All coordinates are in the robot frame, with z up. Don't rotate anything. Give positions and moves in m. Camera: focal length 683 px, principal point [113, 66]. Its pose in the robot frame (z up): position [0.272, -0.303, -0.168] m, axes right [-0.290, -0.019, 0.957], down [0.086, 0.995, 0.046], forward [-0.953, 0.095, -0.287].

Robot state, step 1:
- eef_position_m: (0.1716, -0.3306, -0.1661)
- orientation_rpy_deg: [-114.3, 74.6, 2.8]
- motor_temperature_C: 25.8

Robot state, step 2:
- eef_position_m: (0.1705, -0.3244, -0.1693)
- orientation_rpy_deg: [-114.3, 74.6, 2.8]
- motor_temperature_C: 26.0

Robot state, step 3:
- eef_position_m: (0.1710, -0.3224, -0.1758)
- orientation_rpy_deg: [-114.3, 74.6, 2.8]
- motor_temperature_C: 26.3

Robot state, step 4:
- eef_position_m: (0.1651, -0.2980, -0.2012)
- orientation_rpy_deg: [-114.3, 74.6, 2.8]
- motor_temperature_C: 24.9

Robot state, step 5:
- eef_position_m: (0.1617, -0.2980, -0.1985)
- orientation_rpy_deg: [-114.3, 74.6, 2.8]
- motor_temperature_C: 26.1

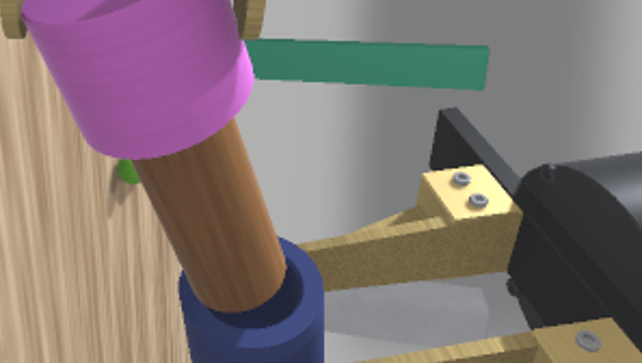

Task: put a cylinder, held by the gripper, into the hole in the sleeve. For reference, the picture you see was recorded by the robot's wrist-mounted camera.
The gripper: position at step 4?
(0.1651, -0.2980, -0.2012)
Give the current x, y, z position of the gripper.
(0.1617, -0.2980, -0.1985)
